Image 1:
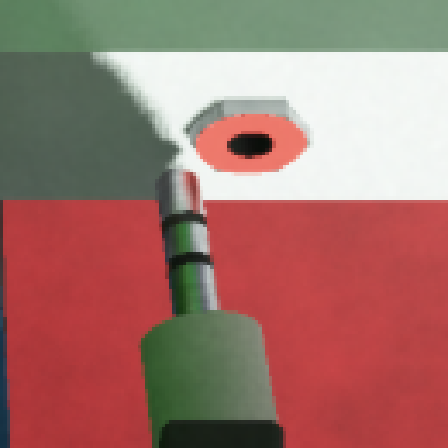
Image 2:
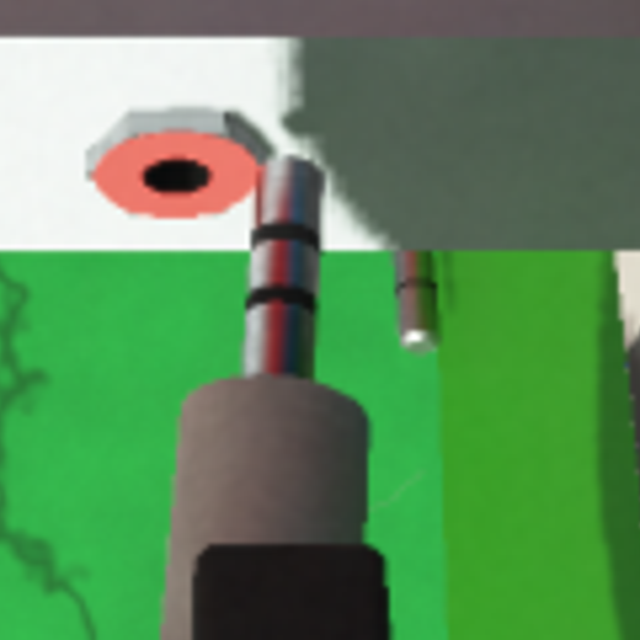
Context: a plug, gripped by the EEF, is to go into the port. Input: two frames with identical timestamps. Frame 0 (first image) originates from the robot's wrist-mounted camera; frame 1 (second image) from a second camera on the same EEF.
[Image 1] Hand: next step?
Tilt the plug's rear end 6° to the left, pivoting on its tip. Shift the plug 6 mm to the right and 2 mm toward the viewer. Then guide it straight in.
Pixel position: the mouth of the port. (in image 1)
(250, 144)
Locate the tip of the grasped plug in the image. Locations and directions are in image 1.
(176, 176)
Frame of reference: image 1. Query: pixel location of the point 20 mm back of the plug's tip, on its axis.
(212, 416)
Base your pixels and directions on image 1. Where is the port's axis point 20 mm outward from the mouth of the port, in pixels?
(267, 385)
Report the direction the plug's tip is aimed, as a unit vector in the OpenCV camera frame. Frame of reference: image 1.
[-0.10, -0.79, 0.61]
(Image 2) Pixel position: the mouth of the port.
(176, 175)
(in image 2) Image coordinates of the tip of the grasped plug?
(291, 168)
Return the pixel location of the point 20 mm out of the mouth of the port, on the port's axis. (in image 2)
(184, 540)
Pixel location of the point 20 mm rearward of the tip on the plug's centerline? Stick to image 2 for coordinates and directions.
(267, 538)
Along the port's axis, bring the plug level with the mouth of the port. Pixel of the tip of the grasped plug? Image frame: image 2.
(289, 148)
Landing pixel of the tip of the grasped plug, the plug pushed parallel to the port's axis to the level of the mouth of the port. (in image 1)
(175, 163)
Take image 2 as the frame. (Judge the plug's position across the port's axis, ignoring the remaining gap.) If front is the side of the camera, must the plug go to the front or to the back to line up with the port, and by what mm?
To the back, 2 mm.
